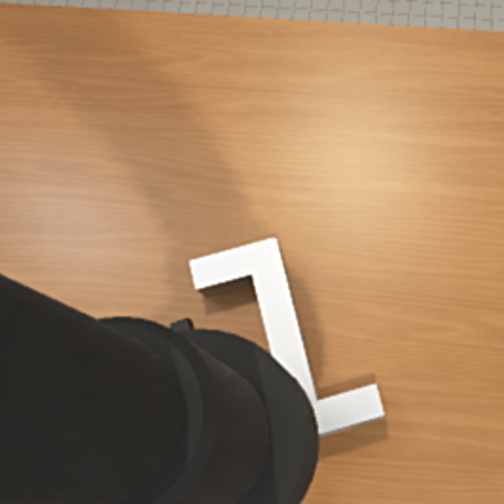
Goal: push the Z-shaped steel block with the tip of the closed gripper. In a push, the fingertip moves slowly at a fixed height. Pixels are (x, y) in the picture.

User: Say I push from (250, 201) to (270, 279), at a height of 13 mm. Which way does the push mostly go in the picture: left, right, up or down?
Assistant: down

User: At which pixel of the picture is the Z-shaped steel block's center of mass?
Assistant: (286, 339)

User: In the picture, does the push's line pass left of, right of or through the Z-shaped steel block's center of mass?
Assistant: Through it

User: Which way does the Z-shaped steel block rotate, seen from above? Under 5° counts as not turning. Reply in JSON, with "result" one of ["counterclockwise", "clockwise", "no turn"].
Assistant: {"result": "no turn"}
